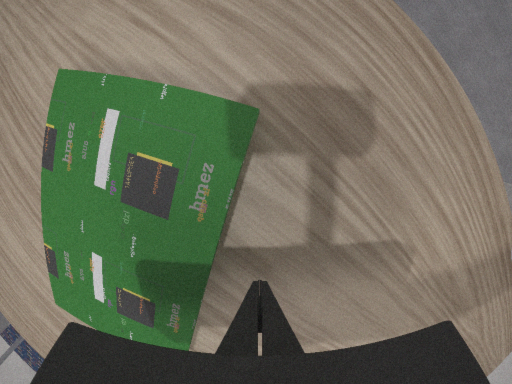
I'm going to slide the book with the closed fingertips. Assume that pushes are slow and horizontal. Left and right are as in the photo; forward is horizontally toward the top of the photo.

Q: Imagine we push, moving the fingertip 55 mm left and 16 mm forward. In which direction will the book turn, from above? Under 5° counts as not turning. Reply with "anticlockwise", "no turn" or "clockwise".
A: no turn
